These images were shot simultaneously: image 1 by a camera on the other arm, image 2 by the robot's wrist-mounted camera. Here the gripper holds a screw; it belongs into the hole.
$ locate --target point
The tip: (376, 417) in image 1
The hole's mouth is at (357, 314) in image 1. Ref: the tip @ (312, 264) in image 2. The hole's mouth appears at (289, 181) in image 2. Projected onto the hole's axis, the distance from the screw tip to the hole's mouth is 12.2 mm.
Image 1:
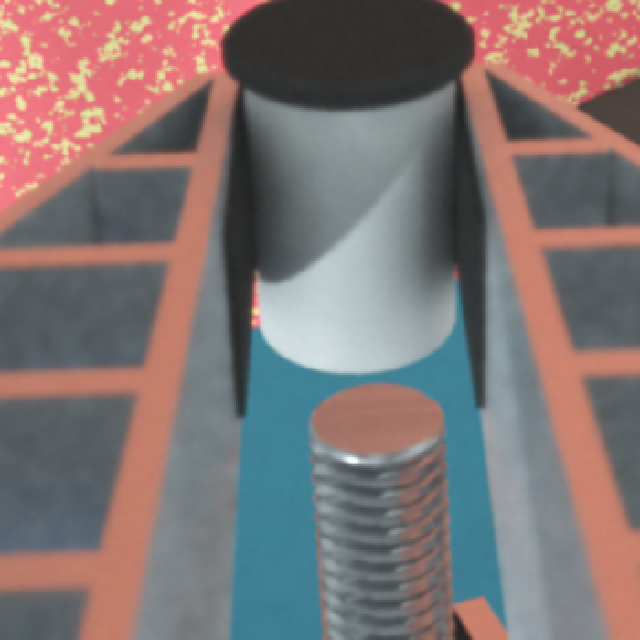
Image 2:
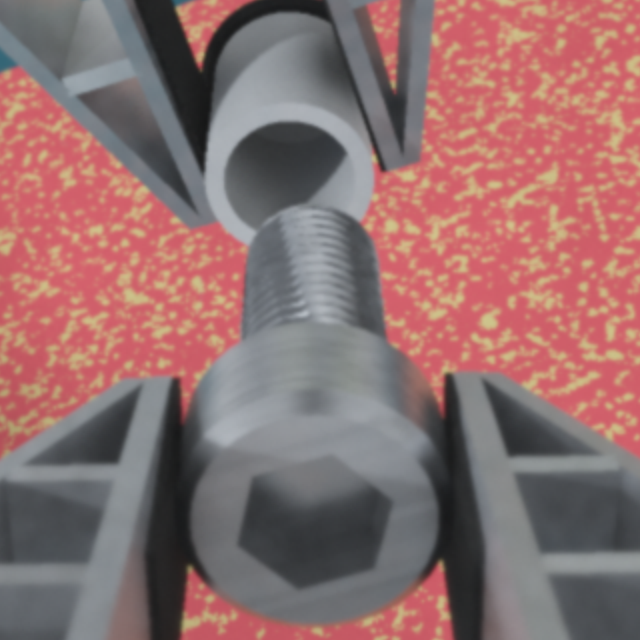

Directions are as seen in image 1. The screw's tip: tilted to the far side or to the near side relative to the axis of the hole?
far side
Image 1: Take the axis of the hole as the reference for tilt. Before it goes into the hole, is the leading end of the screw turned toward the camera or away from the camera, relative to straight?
away
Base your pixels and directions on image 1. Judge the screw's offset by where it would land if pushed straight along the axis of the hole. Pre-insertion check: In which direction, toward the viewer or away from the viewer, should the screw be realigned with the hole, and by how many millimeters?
Toward the viewer, 2.5 mm
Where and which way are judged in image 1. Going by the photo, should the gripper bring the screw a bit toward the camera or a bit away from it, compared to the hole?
A bit toward the camera, 2.5 mm.
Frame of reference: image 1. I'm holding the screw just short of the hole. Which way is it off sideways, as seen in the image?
Right.
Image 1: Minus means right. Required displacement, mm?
1.3 mm
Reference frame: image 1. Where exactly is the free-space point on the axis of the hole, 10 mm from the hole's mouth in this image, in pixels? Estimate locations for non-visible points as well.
(361, 415)
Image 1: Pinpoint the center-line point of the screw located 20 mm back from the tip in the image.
(387, 608)
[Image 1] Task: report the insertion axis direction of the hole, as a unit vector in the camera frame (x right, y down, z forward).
[-0.03, -0.90, -0.44]
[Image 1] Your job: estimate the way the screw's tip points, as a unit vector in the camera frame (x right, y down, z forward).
[-0.05, -0.93, -0.36]
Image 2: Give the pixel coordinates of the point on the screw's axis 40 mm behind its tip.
(314, 507)
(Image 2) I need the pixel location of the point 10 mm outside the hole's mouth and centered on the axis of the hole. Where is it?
(289, 232)
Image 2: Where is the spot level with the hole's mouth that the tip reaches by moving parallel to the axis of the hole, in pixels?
(311, 200)
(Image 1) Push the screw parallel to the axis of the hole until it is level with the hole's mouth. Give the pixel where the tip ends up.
(372, 297)
